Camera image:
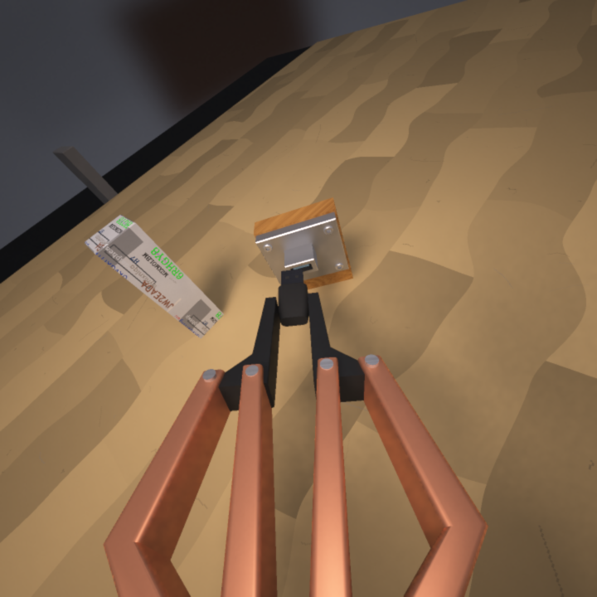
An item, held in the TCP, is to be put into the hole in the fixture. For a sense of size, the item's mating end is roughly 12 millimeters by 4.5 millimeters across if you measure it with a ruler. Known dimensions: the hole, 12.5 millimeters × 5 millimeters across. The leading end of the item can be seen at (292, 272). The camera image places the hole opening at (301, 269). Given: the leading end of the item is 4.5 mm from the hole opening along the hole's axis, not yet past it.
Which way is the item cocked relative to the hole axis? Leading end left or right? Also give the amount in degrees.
0°

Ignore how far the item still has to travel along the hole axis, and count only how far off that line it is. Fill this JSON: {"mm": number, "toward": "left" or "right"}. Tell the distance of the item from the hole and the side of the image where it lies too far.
{"mm": 5.5, "toward": "left"}

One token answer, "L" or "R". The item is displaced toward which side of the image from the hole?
L

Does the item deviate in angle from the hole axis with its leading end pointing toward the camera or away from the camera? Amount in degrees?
0°

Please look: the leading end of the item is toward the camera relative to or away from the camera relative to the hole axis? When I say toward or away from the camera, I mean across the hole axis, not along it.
Toward

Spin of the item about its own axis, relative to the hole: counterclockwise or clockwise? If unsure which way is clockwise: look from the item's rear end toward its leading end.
Clockwise

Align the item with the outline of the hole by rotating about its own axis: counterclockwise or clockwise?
Counterclockwise

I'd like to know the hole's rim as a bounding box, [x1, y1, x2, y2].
[290, 263, 313, 274]

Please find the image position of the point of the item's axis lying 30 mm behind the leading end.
(294, 316)

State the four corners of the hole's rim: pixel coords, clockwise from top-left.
(290, 268), (310, 263), (313, 269), (292, 274)

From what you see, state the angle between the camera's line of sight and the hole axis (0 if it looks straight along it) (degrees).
45°

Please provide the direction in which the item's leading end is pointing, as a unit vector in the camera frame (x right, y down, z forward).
[-0.04, -0.78, 0.63]

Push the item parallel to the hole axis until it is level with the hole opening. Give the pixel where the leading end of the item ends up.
(291, 266)

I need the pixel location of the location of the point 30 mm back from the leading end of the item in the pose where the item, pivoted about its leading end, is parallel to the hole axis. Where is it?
(294, 316)
